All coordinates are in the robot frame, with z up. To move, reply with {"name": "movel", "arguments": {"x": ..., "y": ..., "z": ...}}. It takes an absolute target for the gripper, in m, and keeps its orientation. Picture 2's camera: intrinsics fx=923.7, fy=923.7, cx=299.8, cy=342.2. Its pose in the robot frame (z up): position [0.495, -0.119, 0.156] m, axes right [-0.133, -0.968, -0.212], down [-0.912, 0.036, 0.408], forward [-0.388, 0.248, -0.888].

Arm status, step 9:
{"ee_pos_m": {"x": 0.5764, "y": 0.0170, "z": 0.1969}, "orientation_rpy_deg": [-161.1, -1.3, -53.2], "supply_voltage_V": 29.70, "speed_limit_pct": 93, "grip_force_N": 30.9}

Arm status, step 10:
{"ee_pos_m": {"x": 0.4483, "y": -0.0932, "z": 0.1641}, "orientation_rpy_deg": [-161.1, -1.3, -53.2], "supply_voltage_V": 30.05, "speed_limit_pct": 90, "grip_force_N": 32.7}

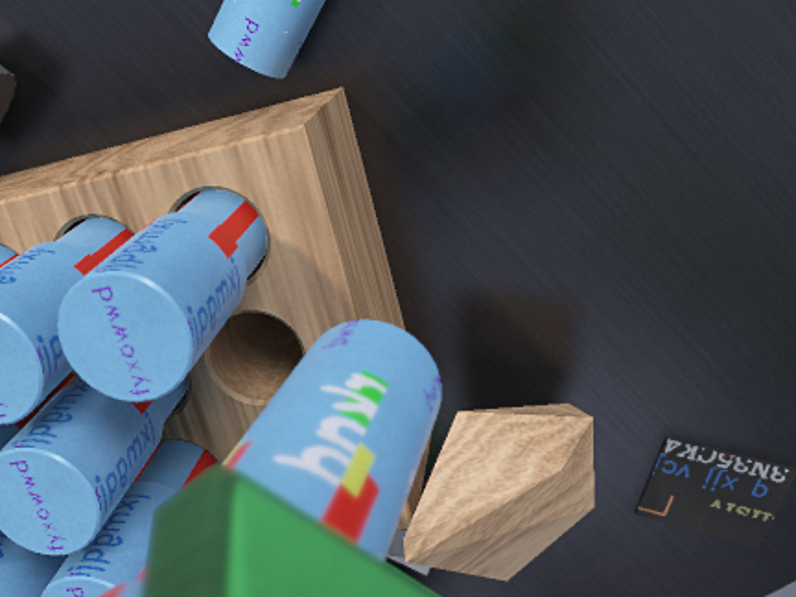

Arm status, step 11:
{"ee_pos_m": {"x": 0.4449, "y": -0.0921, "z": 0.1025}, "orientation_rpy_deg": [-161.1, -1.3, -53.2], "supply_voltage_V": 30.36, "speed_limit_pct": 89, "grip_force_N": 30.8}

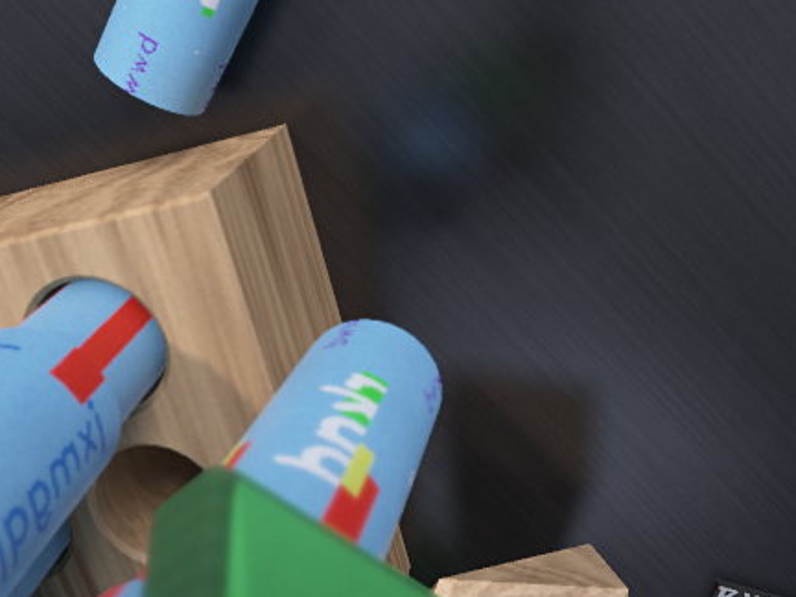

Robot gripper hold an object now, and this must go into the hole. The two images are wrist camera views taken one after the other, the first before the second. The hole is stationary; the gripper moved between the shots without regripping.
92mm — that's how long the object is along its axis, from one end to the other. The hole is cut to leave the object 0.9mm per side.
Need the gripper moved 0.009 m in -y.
{"name": "movel", "arguments": {"x": 0.4449, "y": -0.1011, "z": 0.1025}}
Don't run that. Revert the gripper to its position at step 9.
{"name": "movel", "arguments": {"x": 0.5764, "y": 0.0170, "z": 0.1969}}
